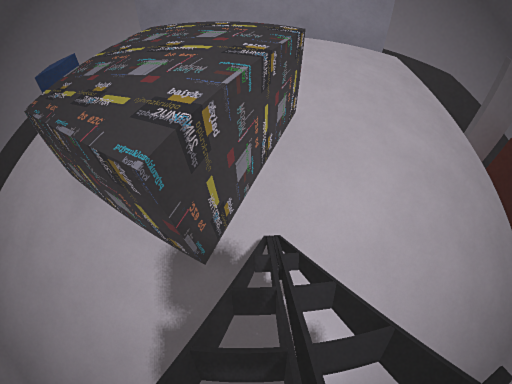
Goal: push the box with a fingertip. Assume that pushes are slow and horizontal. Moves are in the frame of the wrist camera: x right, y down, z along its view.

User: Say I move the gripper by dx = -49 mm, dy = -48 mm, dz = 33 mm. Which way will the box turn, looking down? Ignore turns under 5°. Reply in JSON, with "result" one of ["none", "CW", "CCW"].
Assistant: {"result": "none"}
